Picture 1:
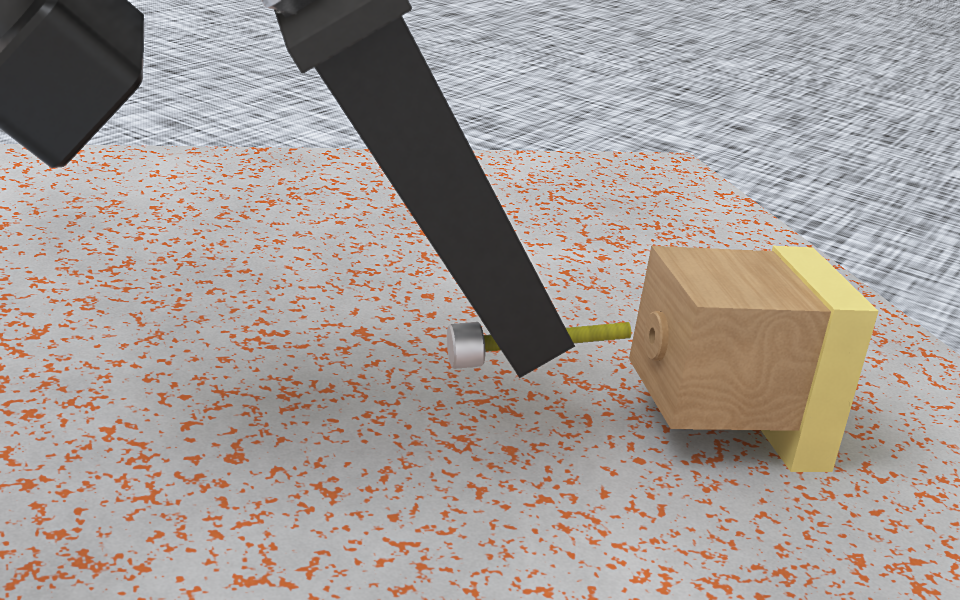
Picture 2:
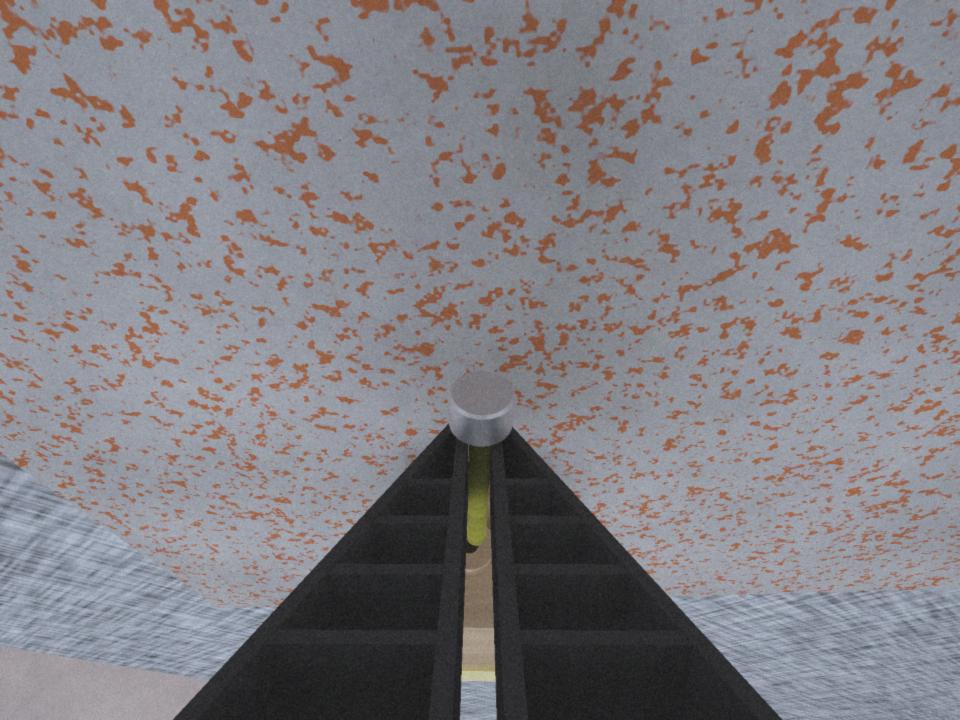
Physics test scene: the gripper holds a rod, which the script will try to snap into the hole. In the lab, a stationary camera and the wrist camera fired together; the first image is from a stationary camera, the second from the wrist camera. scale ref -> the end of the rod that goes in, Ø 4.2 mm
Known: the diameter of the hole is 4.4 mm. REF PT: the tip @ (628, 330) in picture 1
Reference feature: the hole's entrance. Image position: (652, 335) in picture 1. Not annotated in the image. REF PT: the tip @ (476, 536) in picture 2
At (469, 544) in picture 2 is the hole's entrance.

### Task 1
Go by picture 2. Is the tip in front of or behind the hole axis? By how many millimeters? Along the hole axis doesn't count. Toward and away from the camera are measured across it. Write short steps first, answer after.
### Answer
Picture 2: tip at (476, 536), hole at (469, 544)
Picture 1: tip at (628, 330), hole at (652, 335)
Let g be the gap along the axis, d the offset away from picture 2's camera, and s the offset to the right in picture 2
s ≈ 1.5 mm
In picture 2 it looks 1.6 mm out along the axis: 0.38 g + 0.93 d - 0.01 s = 1.6
In picture 1 it looks 5.9 mm out along the axis: 0.94 g + 0.17 d + 0.3 s = 5.9
Solving: g = 5.9 mm, d = -0.7 mm
Answer: 0.7 mm in front

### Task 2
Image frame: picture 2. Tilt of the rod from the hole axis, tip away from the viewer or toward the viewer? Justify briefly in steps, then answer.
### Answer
Tip at (476, 536)
30 mm back along its center line: (479, 453)
If it were straight, that would be at (481, 470)
The difference has a component of 17.8 px away from the viewer
At about 4.75 px/mm, that's 17.8 / 4.75 = 3.7 mm
Its back end leans asin(3.7 / 30) = 7° that way, so its tip points toward the viewer
Answer: Toward

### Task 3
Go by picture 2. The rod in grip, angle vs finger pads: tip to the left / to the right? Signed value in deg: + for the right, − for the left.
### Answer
-1

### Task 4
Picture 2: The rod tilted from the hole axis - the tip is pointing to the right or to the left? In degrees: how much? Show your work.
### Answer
Tip at (476, 536)
30 mm back along its center line: (479, 453)
If it were straight, that would be at (481, 470)
The difference has a component of 3.0 px to the left
At about 5.39 px/mm, that's 3.0 / 5.39 = 0.6 mm
Its back end leans asin(0.6 / 30) = 1° that way, so its tip points to the right
Answer: 1 deg right
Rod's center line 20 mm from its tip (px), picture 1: (553, 337)
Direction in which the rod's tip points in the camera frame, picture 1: [0.98, -0.08, 0.17]
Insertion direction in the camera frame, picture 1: [0.98, 0.03, 0.22]
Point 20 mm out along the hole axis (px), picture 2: (471, 505)
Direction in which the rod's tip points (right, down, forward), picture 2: [-0.02, 0.73, 0.69]
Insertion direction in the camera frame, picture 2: [-0.04, 0.63, 0.77]
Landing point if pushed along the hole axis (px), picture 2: (475, 547)
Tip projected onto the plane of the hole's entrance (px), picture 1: (650, 330)

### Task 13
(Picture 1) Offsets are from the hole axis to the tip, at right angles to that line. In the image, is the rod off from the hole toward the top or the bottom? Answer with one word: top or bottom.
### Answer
top

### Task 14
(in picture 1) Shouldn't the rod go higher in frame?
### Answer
No
